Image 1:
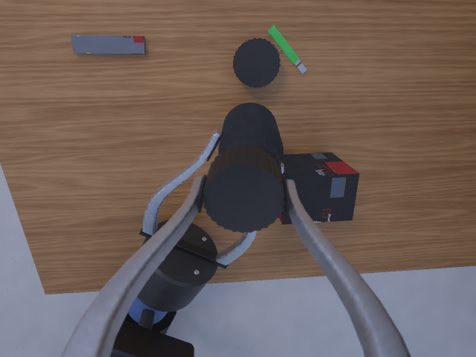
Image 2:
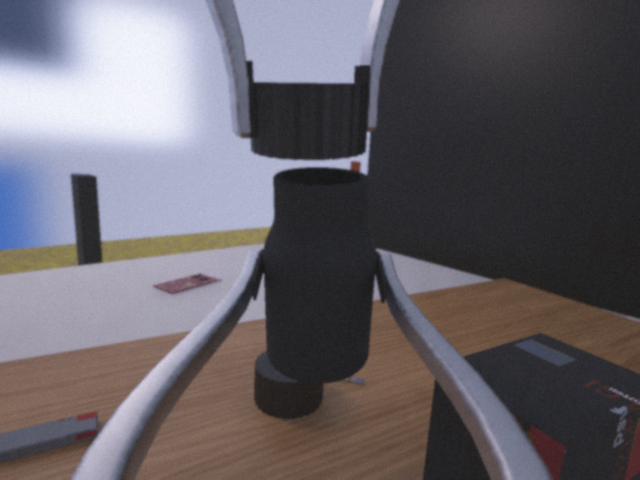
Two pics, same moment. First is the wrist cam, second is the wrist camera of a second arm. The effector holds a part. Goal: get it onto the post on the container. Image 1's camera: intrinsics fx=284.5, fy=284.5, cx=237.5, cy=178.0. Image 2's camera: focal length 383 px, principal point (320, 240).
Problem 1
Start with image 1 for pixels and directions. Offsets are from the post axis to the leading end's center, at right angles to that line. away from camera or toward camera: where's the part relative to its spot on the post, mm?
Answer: toward camera, 2.6 mm
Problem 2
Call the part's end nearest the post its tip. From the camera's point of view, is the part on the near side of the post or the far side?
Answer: The near side.
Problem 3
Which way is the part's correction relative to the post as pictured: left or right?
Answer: Right
